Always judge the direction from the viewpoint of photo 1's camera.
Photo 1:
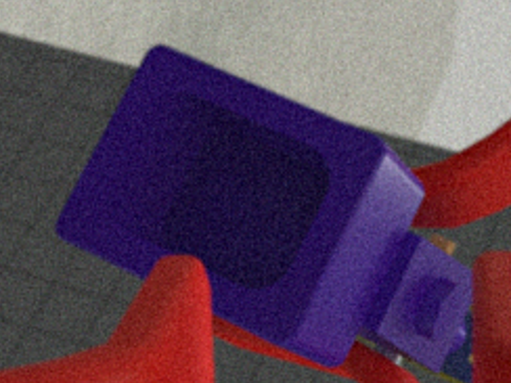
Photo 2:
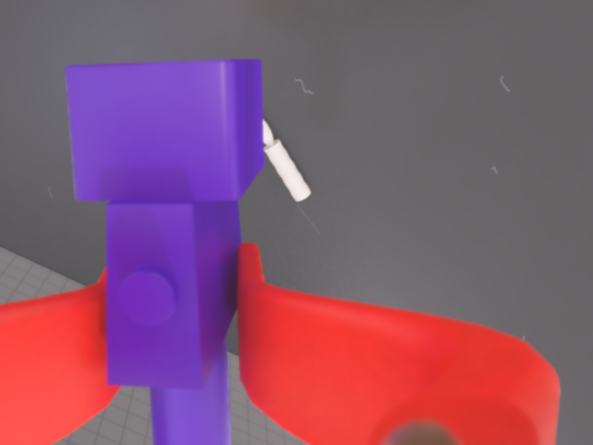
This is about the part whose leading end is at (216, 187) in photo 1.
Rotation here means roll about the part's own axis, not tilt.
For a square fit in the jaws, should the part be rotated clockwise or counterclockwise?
counterclockwise

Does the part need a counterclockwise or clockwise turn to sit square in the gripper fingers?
counterclockwise

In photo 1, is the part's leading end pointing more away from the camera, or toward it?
toward
